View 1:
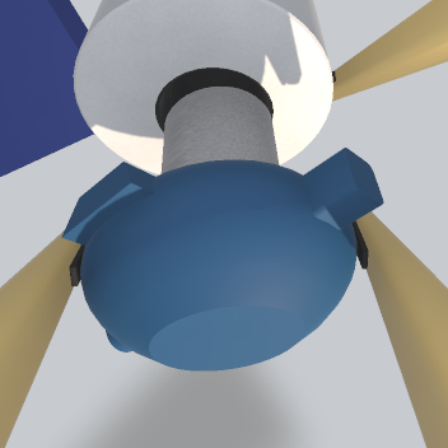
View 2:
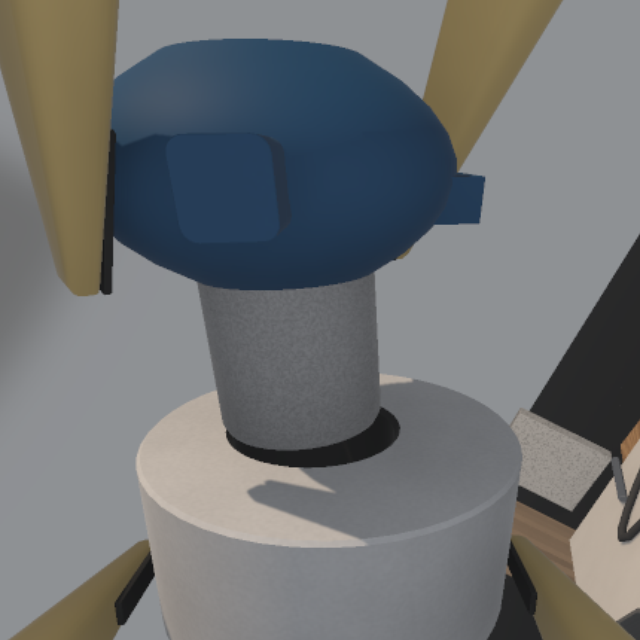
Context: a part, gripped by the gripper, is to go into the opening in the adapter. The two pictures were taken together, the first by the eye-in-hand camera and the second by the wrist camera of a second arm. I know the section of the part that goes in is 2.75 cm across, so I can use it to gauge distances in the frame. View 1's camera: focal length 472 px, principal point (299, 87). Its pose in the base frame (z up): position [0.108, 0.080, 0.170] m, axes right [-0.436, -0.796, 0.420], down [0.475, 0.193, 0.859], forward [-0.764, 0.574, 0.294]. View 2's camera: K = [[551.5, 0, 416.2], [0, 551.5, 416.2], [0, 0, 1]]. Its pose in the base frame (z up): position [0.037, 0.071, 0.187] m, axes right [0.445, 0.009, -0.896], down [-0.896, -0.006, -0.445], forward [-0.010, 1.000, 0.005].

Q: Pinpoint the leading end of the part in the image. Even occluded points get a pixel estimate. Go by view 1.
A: (219, 124)
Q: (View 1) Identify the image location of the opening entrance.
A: (215, 114)
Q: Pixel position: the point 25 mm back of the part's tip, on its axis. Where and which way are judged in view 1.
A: (223, 204)
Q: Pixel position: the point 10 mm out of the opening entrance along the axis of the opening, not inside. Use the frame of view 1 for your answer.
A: (213, 141)
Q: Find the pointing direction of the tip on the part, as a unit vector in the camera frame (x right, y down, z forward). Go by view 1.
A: [-0.16, -0.66, 0.74]
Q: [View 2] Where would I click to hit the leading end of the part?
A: (303, 415)
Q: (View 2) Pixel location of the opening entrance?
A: (315, 426)
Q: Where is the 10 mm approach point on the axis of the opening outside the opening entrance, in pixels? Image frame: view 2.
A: (313, 373)
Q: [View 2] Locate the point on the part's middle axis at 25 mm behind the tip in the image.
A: (288, 273)
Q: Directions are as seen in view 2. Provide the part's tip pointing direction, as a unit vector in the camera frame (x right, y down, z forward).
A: [0.01, 0.90, 0.43]
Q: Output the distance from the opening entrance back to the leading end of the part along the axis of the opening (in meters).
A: 0.0019 m
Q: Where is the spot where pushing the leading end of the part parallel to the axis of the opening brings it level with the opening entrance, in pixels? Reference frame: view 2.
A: (304, 424)
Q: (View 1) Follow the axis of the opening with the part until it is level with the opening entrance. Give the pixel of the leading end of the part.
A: (219, 119)
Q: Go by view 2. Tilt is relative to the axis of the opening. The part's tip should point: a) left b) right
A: a
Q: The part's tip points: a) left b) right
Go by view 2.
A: b
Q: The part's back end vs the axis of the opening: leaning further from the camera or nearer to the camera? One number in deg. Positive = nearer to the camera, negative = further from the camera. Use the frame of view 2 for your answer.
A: 1
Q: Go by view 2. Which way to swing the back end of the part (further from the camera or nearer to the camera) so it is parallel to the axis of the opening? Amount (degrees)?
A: further, 1°
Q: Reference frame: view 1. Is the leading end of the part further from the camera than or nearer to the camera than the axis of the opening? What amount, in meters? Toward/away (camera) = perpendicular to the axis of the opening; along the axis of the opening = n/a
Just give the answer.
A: further, 0.0017 m
